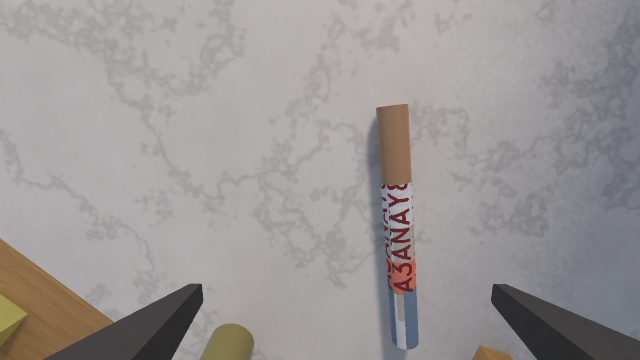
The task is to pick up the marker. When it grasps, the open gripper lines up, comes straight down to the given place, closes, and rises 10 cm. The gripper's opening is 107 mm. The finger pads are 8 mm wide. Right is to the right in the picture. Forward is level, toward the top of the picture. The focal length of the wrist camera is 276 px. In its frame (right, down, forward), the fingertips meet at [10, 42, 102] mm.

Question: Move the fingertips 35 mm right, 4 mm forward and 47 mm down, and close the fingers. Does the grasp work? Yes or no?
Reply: No
